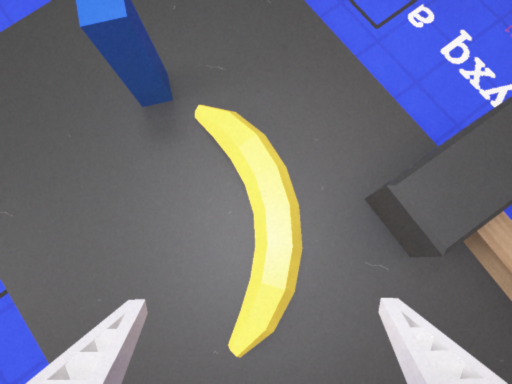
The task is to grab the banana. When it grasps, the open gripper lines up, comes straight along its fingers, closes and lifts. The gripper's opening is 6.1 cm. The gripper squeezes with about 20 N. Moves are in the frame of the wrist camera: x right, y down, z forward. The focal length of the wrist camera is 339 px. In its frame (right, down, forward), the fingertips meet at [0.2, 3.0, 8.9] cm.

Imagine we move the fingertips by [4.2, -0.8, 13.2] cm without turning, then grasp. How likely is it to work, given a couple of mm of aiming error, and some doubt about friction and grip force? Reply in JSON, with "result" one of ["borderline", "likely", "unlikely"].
{"result": "unlikely"}

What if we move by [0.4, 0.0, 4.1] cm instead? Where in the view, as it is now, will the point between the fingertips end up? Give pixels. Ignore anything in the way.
[270, 269]

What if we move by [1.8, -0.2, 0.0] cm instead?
[332, 296]

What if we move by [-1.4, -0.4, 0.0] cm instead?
[209, 291]

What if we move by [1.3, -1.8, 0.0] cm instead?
[312, 238]

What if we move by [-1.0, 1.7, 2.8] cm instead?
[231, 328]

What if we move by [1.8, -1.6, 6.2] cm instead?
[301, 222]

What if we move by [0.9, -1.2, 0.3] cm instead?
[294, 257]

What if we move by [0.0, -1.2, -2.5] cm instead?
[264, 288]
